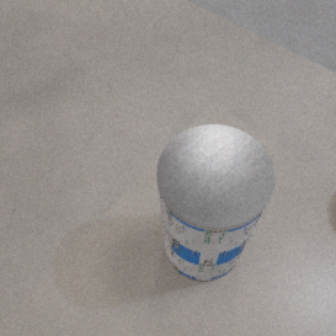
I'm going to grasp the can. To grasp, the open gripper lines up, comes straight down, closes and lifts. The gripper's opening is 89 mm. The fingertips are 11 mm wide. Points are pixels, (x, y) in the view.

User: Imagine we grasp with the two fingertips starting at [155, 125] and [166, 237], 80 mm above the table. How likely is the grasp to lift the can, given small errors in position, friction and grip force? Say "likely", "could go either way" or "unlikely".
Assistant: unlikely
